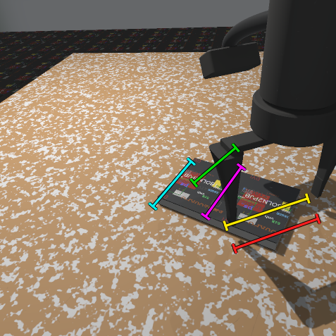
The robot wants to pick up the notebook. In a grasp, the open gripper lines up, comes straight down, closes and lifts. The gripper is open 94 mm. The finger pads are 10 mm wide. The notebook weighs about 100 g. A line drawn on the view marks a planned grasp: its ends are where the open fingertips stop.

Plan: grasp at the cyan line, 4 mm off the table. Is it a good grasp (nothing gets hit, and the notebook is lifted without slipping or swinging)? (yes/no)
no
